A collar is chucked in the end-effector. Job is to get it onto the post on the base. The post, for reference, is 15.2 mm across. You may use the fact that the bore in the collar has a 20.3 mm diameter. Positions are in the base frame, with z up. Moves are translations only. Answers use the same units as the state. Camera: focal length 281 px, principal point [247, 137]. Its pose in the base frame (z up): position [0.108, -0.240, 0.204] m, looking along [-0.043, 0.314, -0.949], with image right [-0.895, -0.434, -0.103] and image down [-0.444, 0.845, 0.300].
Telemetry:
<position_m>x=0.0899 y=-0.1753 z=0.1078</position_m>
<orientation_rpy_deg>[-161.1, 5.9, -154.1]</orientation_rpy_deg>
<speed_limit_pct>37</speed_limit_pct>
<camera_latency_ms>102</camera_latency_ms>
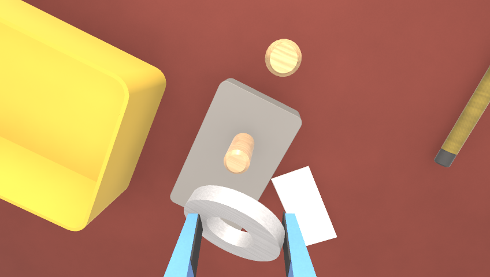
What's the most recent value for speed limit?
37%

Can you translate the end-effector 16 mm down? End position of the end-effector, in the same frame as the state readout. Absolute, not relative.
x=0.0899 y=-0.1753 z=0.0918
